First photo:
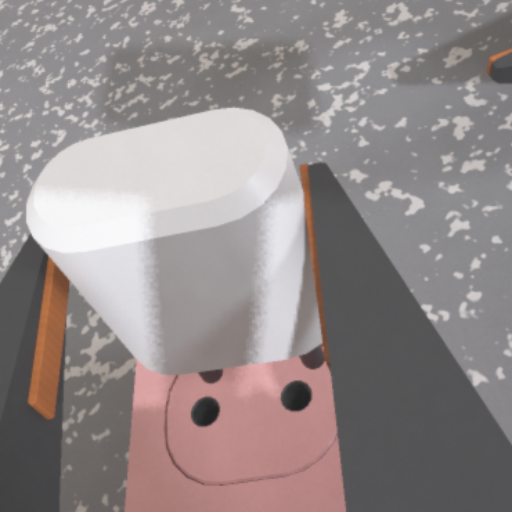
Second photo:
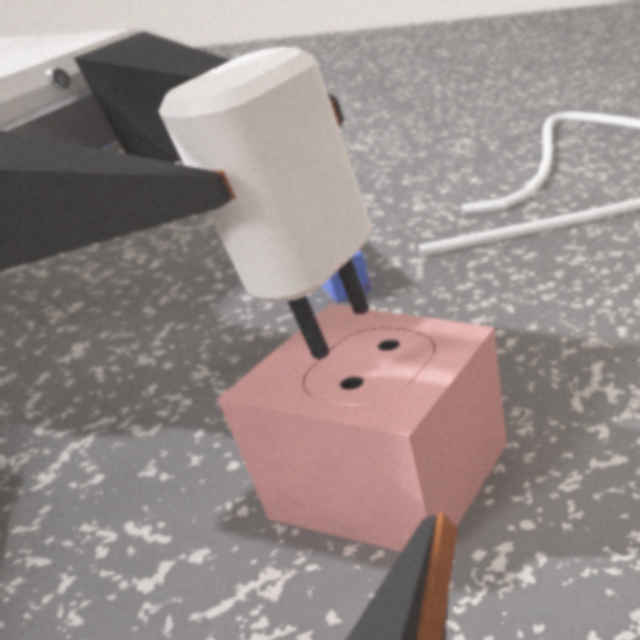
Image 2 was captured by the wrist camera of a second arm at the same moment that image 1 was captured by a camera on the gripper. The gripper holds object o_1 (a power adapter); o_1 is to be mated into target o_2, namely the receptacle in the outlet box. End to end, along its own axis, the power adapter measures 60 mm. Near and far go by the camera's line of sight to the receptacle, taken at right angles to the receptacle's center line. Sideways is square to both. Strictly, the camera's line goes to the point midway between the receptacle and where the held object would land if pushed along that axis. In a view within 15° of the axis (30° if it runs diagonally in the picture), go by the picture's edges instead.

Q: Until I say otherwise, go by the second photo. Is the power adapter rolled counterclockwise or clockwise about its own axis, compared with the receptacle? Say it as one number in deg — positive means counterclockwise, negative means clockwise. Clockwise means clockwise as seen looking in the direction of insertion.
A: 0
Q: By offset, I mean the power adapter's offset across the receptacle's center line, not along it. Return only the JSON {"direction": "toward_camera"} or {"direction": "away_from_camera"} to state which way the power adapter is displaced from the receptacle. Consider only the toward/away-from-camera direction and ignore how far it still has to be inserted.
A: {"direction": "toward_camera"}
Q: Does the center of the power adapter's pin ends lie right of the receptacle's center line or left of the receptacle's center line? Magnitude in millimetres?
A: Left, 4.9 mm
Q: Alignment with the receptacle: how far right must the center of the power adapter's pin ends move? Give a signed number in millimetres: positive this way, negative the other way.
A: 4.9
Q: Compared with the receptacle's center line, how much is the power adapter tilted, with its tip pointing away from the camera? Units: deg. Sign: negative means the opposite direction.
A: 1
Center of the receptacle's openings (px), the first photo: (249, 404)
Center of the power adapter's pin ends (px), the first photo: (262, 366)
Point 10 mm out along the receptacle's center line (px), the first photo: (231, 380)
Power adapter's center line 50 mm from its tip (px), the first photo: (171, 212)
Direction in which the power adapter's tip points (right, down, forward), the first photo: [0.32, 0.64, 0.69]
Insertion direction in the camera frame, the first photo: [0.40, 0.67, 0.62]
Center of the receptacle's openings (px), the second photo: (370, 363)
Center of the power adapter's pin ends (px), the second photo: (342, 332)
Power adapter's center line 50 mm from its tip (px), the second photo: (259, 126)
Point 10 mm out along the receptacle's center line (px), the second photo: (363, 331)
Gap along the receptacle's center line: 13.7 mm
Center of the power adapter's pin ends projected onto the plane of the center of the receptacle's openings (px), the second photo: (354, 378)
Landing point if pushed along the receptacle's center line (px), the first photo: (285, 400)
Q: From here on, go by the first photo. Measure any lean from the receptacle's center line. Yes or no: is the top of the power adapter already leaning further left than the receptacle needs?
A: no
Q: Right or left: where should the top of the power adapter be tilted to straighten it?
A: left
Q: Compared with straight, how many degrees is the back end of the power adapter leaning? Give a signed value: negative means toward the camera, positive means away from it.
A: -6°
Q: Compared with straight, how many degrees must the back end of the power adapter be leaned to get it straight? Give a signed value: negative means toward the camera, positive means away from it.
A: +6°
